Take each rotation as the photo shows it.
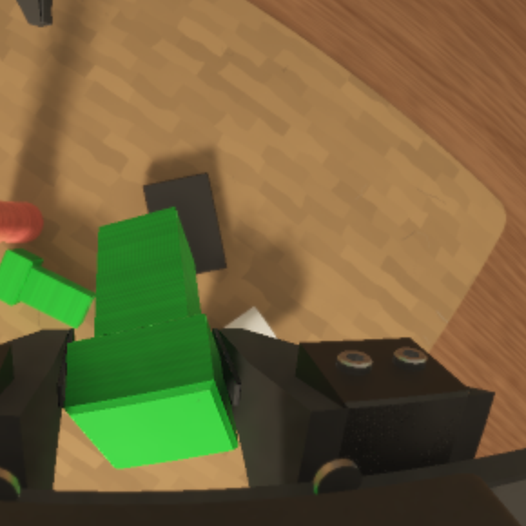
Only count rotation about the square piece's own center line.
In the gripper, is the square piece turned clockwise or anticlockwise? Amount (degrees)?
19° anticlockwise
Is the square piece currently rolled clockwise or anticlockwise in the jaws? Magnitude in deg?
19° anticlockwise
